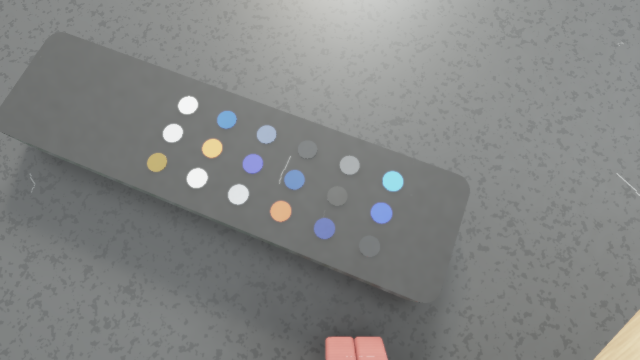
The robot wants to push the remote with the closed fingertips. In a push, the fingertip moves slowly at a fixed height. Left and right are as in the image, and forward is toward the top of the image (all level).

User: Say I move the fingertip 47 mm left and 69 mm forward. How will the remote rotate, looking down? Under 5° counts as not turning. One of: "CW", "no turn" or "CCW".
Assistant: CCW
